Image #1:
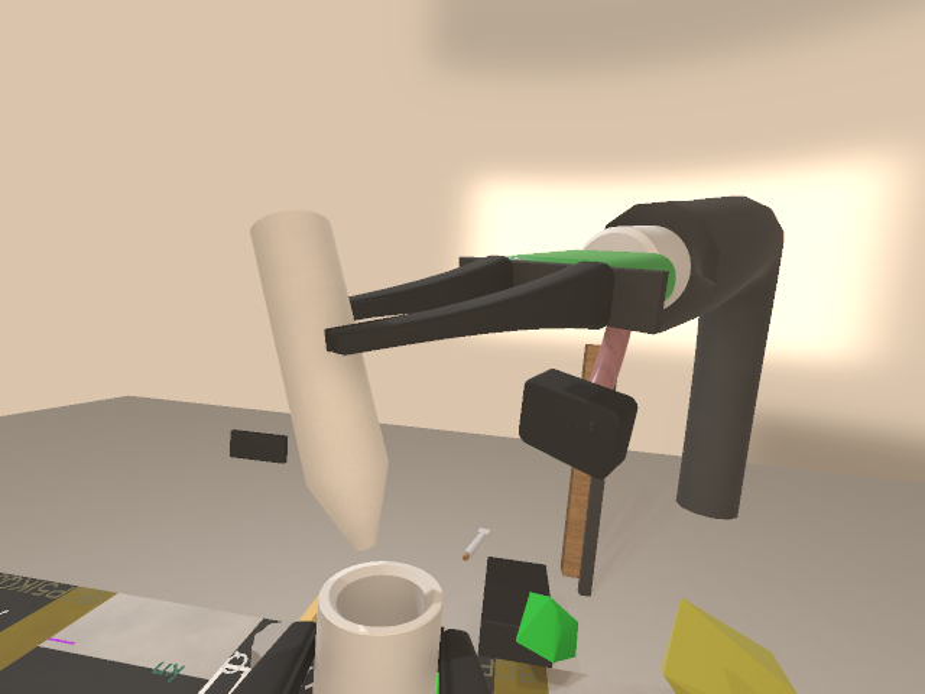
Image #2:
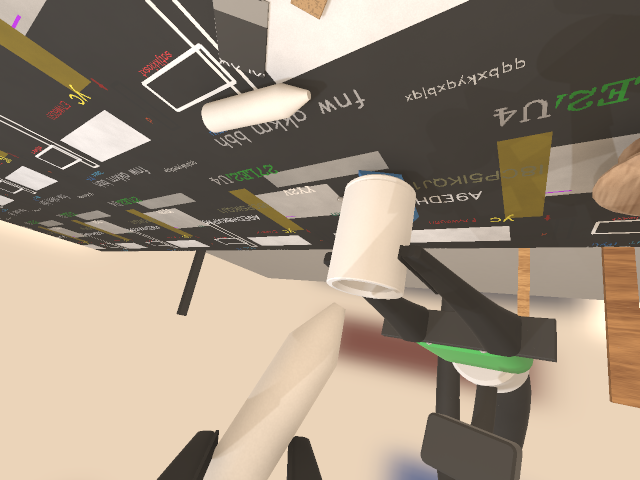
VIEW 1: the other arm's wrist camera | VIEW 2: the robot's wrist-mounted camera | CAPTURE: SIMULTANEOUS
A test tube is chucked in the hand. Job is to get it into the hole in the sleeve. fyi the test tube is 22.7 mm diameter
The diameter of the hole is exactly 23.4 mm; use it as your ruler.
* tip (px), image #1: (365,547)
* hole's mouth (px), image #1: (382,592)
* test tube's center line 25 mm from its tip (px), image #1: (344,457)
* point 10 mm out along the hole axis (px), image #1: (385,555)
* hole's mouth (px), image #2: (363,289)
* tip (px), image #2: (339,306)
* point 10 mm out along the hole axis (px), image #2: (359,313)
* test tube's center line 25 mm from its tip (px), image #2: (306,358)
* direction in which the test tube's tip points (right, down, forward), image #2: [0.55, -0.83, 0.15]
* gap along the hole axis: 8.9 mm
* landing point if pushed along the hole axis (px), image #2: (343,285)
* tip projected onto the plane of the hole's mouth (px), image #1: (363,577)
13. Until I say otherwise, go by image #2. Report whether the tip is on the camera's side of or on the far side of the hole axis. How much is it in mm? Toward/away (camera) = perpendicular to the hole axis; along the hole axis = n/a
1.2 mm to the camera's side
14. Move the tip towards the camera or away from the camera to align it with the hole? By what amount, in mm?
1.2 mm away
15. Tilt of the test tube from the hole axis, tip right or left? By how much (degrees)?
22° right
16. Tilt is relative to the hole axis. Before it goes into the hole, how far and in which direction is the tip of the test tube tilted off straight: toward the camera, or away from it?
3° toward the camera
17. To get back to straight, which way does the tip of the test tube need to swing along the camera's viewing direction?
Away from the camera
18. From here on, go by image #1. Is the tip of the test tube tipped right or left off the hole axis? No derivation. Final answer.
right
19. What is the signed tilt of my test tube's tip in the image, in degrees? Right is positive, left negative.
18°
